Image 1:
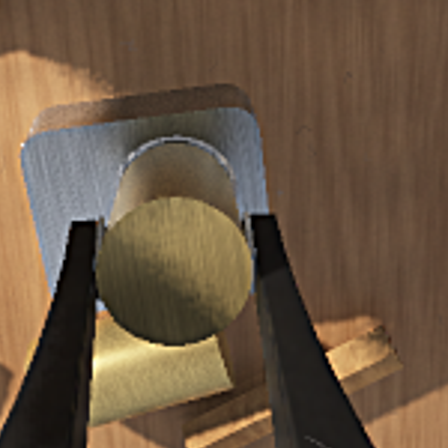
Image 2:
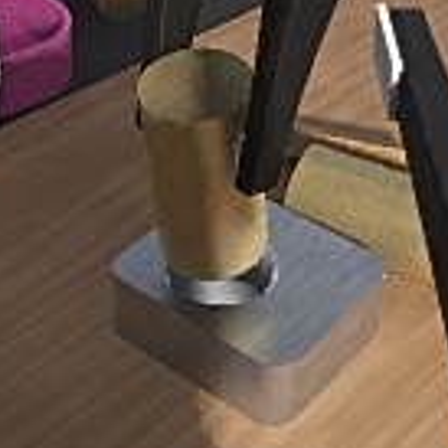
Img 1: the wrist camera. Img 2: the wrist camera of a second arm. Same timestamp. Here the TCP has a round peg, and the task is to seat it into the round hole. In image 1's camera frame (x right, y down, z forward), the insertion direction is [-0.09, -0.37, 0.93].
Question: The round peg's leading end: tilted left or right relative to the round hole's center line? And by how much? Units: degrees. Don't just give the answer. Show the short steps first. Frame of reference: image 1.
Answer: Leading end at [175, 200]
50 mm back along its center line: [174, 264]
If it were straight, that would be at [179, 306]
The difference has a component of 3.2 px left
At about 5.02 px/mm, that's 3.2 / 5.02 = 0.6 mm
Its tail end leans asin(0.6 / 50) = 1° that way, so its leading end points right
So: right, 1°
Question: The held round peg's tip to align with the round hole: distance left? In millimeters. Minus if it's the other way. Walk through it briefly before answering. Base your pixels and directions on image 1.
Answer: Leading end at [175, 200], round hole at [175, 195]
Gap along the axis ≈ 10.2 mm
Pushed straight in, it lands at [175, 184]
Its miss has a component of 0.2 px left
Scale that way ≈ 3.72 px/mm
Offset = 0.2 / 3.72 = 0.1 mm
So: -0.1
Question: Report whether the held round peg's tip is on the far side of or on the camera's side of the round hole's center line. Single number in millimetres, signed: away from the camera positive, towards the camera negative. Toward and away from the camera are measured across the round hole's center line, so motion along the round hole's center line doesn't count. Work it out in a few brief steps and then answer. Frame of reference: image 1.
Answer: Image 1: leading end at [175, 200], round hole at [175, 195]
Image 2: leading end at [214, 239], round hole at [220, 263]
Let g be the gap along the axis, d the offset away from image 1's camera, and s the offset to the right in image 1
s ≈ -0.1 mm
In image 1 it looks 1.4 mm out along the axis: 0.42 g + 0.91 d = 1.4
In image 2 it looks 6.4 mm out along the axis: 0.77 g + 0.46 d + 0.43 s = 6.4
Solving: g = 10.3 mm, d = -3.2 mm
So: -3.2
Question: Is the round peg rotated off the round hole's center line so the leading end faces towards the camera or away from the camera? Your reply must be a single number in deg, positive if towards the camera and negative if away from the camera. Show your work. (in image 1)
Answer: Leading end at [175, 200]
50 mm back along its center line: [174, 264]
If it were straight, that would be at [179, 306]
The difference has a component of 39.9 px towards the camera
At about 4.35 px/mm, that's 39.9 / 4.35 = 9.2 mm
Its tail end leans asin(9.2 / 50) = 11° that way, so its leading end points away from the camera
So: -11
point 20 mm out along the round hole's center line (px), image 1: [177, 228]
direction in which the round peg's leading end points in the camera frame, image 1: [-0.07, -0.19, 0.98]
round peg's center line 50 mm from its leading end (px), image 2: [197, 100]
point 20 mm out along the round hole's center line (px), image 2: [223, 205]
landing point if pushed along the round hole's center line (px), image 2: [212, 268]
